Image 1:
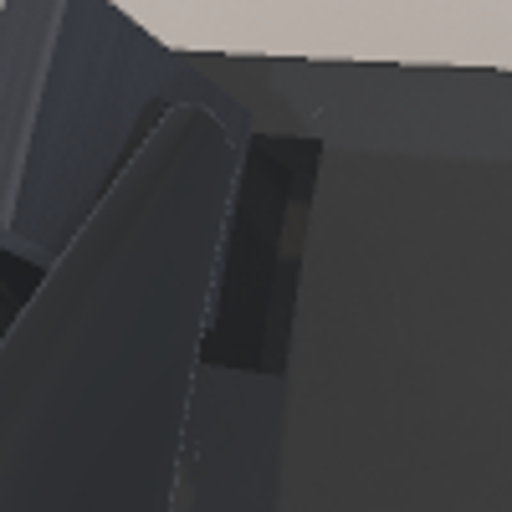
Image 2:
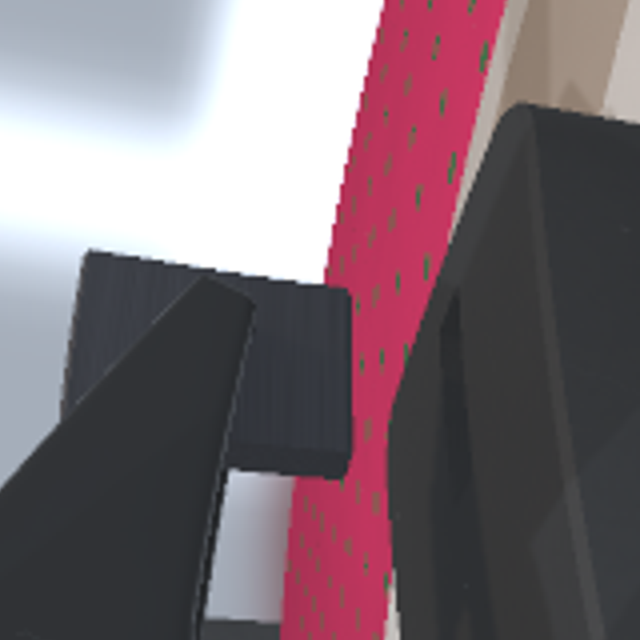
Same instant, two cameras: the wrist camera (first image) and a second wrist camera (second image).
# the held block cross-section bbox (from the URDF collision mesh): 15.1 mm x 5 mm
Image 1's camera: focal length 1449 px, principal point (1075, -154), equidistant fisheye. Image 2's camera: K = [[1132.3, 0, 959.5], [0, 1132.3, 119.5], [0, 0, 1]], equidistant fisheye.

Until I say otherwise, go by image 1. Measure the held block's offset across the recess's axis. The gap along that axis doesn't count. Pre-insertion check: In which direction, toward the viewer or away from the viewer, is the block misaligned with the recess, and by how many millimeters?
Toward the viewer, 1.3 mm
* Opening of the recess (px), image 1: (258, 250)
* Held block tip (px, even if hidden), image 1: (207, 219)
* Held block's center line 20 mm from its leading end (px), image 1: (35, 111)
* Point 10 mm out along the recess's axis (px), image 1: (187, 209)
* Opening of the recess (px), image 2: (453, 397)
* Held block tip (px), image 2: (348, 382)
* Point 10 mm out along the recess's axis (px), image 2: (338, 386)
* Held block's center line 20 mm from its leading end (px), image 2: (108, 352)
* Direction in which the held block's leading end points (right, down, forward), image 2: [0.79, 0.17, 0.60]
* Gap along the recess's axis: 9.3 mm
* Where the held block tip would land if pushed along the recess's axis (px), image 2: (457, 393)
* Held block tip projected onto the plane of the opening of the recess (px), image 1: (271, 256)
